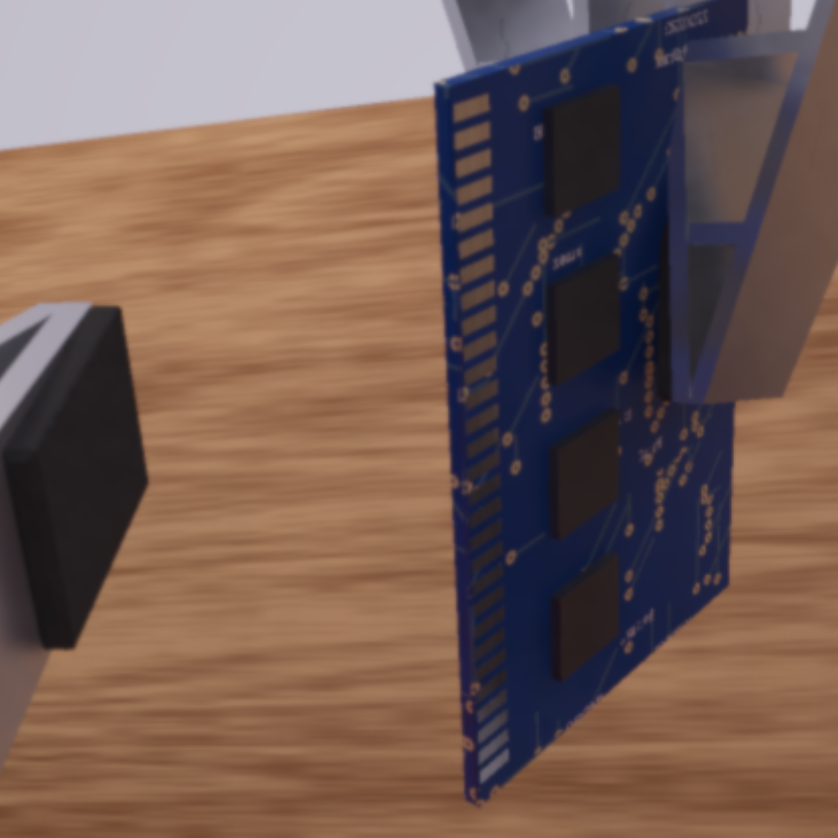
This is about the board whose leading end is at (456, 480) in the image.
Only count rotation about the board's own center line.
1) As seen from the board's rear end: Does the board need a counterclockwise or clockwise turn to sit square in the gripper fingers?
clockwise
